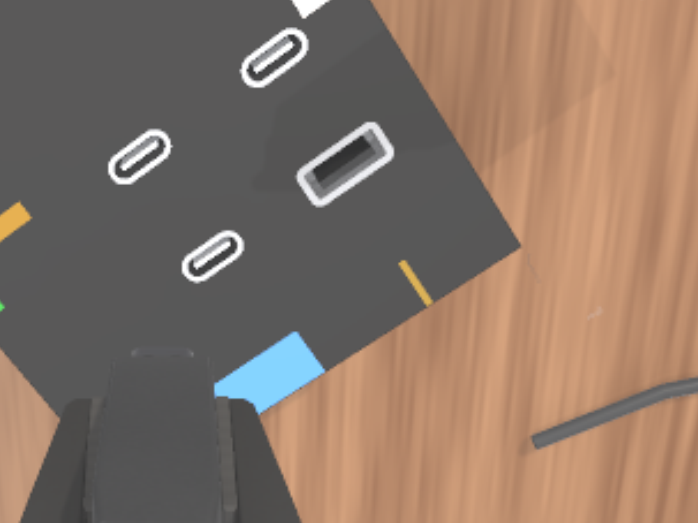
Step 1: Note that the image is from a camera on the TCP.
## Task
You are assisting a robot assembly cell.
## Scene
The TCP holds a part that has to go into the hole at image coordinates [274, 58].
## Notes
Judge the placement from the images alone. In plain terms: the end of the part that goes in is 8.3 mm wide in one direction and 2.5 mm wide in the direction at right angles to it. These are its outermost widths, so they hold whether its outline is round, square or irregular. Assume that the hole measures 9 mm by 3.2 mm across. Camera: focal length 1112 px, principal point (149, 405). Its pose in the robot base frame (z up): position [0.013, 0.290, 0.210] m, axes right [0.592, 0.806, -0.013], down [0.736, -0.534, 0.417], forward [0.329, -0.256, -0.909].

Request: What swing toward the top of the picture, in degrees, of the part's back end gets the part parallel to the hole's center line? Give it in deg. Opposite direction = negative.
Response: 0.6

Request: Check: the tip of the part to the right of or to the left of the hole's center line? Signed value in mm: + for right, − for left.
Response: -16.2

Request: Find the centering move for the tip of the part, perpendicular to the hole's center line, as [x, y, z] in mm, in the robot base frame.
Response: [-18.5, 33.7, 0.0]

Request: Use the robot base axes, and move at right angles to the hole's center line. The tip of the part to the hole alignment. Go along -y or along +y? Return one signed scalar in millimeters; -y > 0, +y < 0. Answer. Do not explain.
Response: -33.7

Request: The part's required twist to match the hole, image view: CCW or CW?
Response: CCW

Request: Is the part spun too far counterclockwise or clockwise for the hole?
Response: Clockwise

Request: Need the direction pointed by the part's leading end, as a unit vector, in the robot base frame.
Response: [0.00, 0.02, -1.00]

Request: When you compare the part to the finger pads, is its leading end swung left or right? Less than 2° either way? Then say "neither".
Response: neither

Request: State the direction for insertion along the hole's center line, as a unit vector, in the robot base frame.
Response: [0.00, 0.00, -1.00]

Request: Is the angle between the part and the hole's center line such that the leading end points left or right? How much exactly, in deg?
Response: right, 0.7°

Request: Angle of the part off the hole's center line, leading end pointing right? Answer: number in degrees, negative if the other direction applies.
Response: 0.7

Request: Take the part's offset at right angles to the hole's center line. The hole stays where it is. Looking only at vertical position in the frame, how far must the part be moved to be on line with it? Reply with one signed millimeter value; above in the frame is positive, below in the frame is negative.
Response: +34.9 mm

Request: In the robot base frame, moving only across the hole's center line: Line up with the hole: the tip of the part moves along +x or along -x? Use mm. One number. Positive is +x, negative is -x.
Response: -18.5

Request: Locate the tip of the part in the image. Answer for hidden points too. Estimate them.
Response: (162, 355)

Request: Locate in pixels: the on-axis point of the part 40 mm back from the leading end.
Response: (156, 504)

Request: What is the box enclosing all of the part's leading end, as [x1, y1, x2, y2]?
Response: [132, 346, 192, 363]

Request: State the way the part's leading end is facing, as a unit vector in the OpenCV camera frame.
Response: [0.03, -0.43, 0.90]

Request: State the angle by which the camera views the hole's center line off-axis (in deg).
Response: 9.0°

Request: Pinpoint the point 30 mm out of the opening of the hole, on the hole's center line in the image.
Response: (296, 90)

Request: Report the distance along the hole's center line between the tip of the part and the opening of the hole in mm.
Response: Hard to tell from nearly end-on: probably 17 to 35 mm. A side view would help.

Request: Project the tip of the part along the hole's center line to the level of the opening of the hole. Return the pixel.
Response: (163, 283)
